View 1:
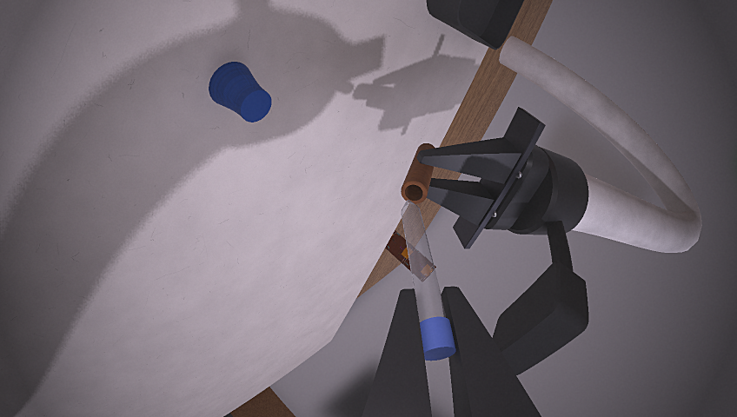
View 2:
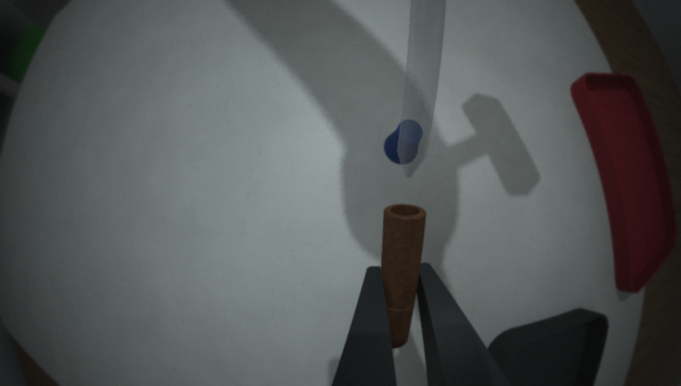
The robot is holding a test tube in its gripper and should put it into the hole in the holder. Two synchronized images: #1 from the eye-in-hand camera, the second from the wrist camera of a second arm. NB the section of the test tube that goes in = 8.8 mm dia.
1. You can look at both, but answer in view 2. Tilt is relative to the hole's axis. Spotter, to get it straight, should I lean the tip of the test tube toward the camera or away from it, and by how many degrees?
Toward the camera, 17.7°
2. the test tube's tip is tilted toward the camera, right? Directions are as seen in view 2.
no
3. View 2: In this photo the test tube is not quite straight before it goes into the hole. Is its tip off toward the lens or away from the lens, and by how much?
Away from the lens, 17.7°
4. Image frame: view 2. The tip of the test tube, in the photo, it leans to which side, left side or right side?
left
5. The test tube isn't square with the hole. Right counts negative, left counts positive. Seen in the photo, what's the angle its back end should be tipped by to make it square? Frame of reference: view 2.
6.5°
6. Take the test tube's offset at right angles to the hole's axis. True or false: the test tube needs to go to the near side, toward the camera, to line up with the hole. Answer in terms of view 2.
True
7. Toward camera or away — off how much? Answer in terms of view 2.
1.4 mm away from the camera.
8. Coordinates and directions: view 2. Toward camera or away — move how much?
1.4 mm toward the camera.
